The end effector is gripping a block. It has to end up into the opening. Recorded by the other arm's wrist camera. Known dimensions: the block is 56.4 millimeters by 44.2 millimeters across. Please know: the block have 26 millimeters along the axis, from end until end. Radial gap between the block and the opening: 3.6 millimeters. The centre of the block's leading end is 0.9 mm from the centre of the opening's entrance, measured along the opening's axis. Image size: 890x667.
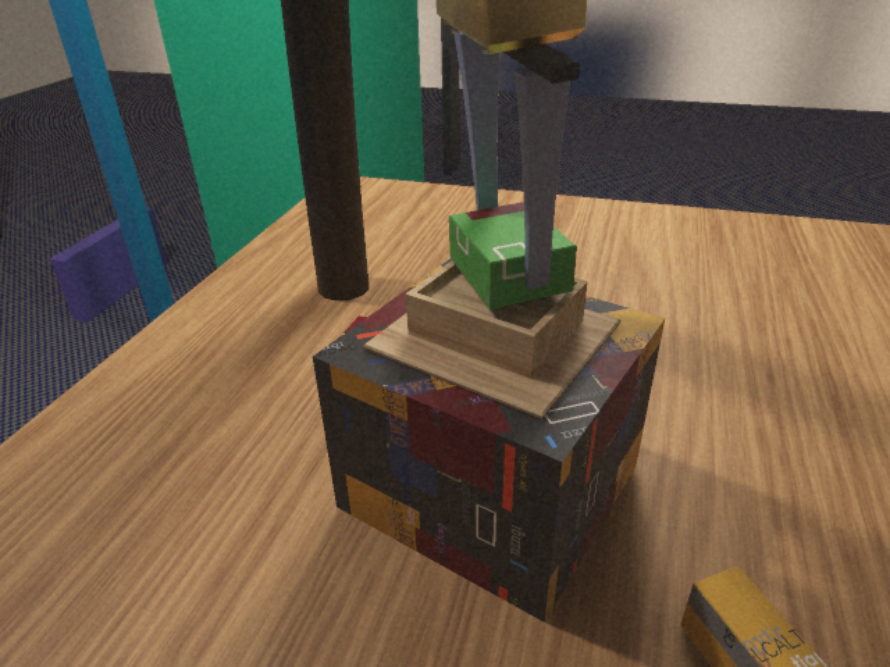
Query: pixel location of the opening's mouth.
(497, 287)
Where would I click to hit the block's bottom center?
(508, 274)
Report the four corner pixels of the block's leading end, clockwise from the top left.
(451, 258), (524, 244), (571, 291), (490, 309)
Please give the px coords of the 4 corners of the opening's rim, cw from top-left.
(416, 292), (470, 252), (577, 282), (530, 329)
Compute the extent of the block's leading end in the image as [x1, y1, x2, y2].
[451, 244, 571, 309]
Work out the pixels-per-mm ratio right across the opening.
2.0
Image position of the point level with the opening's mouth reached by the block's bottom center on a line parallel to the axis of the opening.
(508, 276)
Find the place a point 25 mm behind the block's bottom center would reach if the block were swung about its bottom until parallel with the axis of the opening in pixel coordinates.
(510, 229)
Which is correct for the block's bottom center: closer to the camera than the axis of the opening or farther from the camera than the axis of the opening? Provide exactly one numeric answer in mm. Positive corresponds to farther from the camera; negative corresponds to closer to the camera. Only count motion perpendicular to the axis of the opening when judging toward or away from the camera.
12.3
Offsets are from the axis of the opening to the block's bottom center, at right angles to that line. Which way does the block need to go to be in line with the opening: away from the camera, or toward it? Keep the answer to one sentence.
It needs to go toward the camera.
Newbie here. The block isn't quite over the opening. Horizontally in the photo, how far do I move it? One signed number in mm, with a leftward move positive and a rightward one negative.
+5.4 mm
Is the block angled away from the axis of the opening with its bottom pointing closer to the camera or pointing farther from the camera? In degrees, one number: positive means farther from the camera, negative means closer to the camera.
1
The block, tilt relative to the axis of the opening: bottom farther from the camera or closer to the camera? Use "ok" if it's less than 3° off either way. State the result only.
ok
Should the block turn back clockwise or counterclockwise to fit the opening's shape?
counterclockwise
